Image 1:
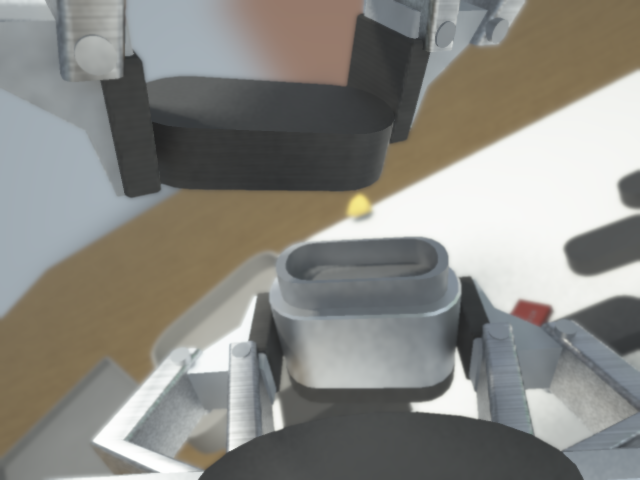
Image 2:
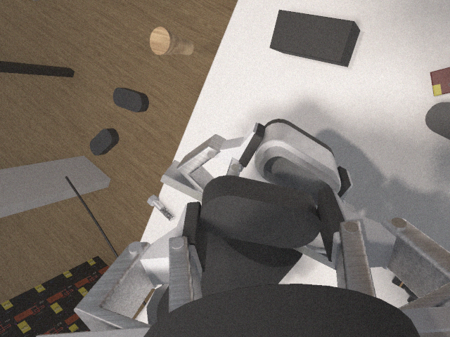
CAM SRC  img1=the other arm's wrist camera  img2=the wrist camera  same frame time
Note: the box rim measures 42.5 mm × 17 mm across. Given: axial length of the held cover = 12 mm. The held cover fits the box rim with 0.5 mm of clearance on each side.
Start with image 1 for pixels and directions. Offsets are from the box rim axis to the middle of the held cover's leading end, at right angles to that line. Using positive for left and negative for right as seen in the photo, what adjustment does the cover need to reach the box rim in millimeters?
-17.5 mm

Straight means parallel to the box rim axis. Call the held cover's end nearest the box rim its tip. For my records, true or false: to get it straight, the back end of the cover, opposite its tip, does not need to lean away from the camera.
False

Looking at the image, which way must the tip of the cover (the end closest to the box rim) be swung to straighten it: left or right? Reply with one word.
right

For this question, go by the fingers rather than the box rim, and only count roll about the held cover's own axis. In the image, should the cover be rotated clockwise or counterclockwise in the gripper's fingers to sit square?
counterclockwise

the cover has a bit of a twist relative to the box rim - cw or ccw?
ccw

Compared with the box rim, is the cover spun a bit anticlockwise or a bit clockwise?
anticlockwise

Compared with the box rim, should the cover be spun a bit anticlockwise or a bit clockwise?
clockwise

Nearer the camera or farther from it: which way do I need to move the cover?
Farther from it.

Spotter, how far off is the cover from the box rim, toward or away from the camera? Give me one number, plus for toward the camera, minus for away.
+1.0 mm
